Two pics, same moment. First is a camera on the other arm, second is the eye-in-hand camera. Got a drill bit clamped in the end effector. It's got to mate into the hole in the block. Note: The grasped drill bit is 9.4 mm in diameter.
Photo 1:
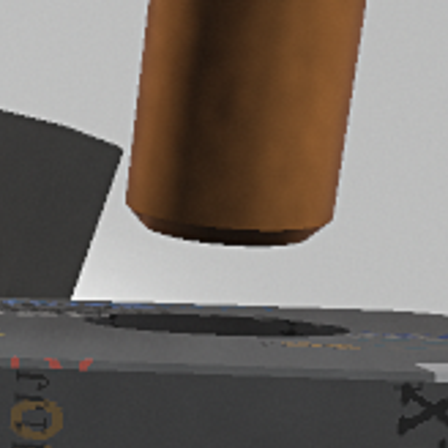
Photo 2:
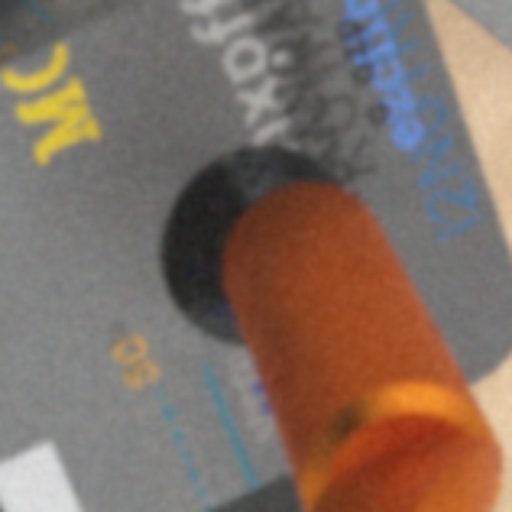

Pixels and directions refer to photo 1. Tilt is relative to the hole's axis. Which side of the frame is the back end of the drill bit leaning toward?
Right

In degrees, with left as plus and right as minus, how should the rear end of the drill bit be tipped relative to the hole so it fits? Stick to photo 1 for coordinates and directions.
+3°

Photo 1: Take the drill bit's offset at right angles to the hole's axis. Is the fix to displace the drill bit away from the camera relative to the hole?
No

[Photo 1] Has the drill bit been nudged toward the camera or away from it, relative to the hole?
Away from it

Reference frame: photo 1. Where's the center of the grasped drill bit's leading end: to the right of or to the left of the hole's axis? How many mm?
0 mm

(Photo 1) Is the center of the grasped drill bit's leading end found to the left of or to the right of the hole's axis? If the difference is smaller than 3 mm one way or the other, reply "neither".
neither

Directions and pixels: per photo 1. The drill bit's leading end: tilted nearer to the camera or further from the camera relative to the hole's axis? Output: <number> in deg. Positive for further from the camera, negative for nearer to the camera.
9

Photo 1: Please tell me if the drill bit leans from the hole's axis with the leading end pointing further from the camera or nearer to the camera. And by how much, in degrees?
further, 9°
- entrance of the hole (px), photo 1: (215,324)
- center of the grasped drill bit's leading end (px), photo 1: (225,229)
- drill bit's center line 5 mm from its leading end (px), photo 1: (240,119)
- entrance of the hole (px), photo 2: (259,247)
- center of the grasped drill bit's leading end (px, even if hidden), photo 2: (302,257)
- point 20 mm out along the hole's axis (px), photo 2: (360,329)
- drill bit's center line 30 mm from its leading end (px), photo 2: (389,450)
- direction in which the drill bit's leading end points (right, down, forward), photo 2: [-0.01, -0.47, 0.88]
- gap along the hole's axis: 4 mm
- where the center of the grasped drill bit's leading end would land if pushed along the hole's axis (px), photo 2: (282,241)
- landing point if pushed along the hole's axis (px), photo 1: (217,322)
